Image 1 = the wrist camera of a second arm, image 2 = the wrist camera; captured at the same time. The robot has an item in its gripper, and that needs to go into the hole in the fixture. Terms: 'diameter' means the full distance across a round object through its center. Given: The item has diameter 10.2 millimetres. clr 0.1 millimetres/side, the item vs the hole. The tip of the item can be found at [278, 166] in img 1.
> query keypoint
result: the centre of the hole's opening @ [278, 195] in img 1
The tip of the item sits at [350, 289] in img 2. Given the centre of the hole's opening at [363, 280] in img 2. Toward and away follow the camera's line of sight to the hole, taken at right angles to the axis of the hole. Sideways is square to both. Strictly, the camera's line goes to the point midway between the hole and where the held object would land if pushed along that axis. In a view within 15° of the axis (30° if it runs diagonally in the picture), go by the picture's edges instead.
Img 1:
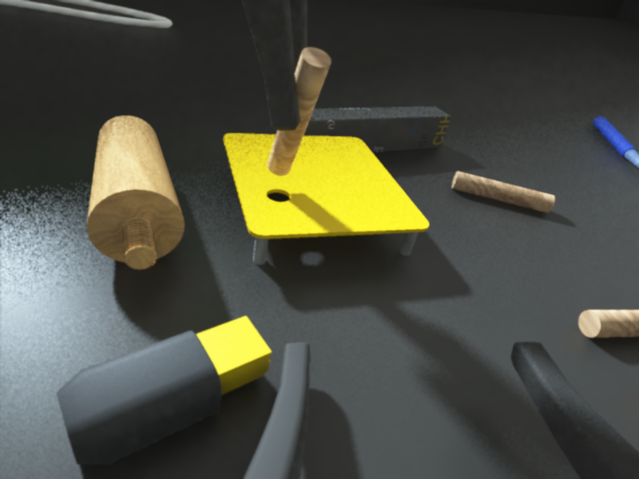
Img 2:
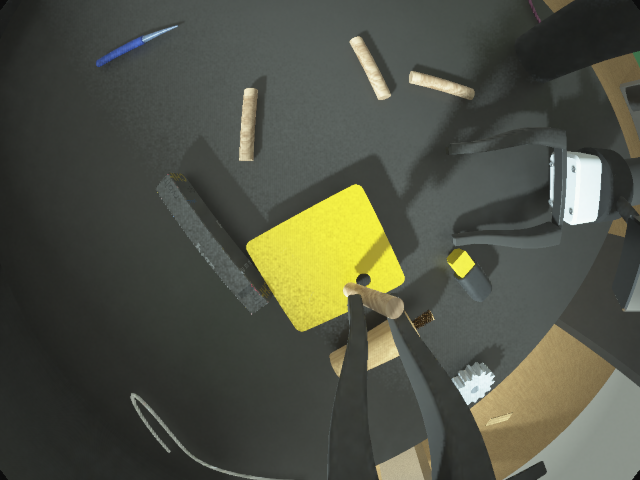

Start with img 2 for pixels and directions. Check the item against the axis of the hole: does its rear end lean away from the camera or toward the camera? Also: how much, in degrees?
6° toward

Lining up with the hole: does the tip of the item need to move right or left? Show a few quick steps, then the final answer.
Leading end at [350, 289], hole at [363, 280]
Gap along the axis ≈ 7.9 mm
Pushed straight in, it lands at [349, 285]
Its miss has a component of 15.1 px left
Scale that way ≈ 1.47 px/mm
Offset = 15.1 / 1.47 = 10.3 mm
So: right

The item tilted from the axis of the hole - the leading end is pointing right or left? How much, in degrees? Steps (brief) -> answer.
Leading end at [350, 289]
50 mm back along its center line: [390, 306]
If it were straight, that would be at [360, 330]
The difference has a component of 36.2 px right
At about 2.15 px/mm, that's 36.2 / 2.15 = 16.8 mm
Its rear end leans asin(16.8 / 50) = 20° that way, so its leading end points left
So: 20° left
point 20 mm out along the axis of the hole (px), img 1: [284, 151]
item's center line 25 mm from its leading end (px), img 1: [294, 122]
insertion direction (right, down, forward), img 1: [-0.16, 0.79, 0.59]
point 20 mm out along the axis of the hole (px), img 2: [368, 291]
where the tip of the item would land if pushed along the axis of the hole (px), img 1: [276, 182]

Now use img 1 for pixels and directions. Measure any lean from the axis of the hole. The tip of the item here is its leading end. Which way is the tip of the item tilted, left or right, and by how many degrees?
Left, 8 degrees

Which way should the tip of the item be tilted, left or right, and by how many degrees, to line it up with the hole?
Right, 8 degrees
